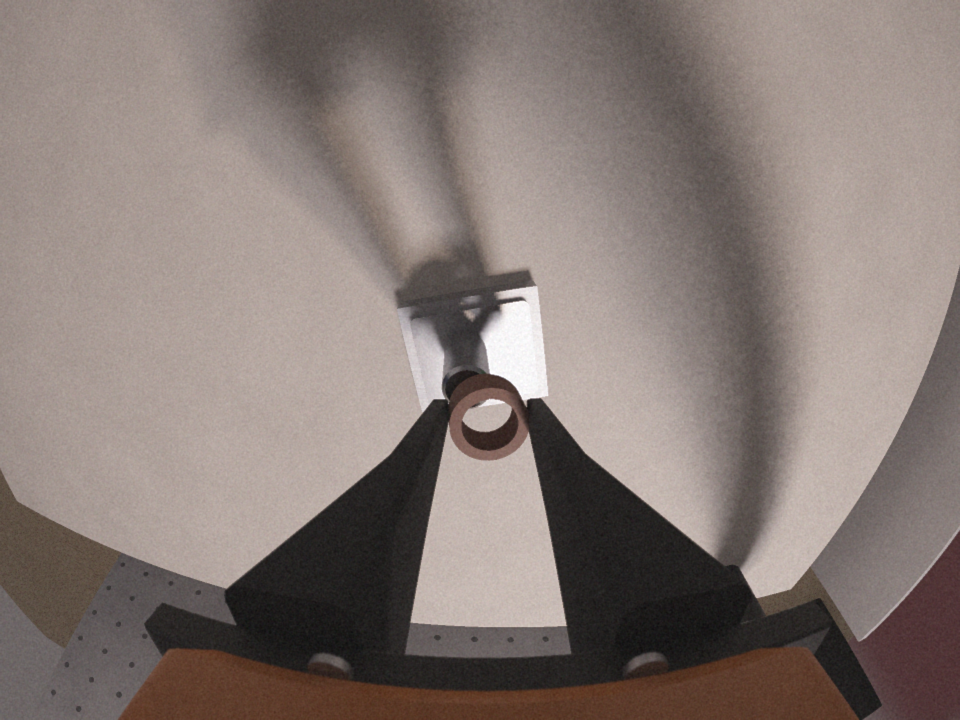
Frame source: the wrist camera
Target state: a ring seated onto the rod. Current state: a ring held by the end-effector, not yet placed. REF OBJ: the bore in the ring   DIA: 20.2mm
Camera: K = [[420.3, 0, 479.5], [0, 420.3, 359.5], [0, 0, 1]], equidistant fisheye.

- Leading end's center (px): (485, 408)
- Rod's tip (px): (466, 389)
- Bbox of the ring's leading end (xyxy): [448, 373, 522, 440]
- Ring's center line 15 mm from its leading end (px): (490, 425)
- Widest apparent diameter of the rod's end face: 43 px
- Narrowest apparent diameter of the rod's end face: 38 px
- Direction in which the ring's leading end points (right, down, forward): [-0.09, -0.30, 0.95]
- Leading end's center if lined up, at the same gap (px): (467, 393)
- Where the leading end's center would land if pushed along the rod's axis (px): (485, 404)
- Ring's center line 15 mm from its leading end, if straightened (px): (488, 430)

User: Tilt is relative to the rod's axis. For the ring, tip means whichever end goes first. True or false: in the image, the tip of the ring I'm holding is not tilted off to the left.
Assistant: False

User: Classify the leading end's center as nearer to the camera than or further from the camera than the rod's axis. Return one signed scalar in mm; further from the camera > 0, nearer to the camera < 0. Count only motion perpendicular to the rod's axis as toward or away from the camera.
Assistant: +7.1

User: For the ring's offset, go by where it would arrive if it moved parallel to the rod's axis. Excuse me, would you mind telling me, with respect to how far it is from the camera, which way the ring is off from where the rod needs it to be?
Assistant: Too far from the camera

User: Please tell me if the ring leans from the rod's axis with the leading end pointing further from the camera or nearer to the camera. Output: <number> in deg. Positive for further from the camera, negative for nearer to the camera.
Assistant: +7

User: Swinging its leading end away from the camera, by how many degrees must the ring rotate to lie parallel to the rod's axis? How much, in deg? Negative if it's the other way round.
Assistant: -7
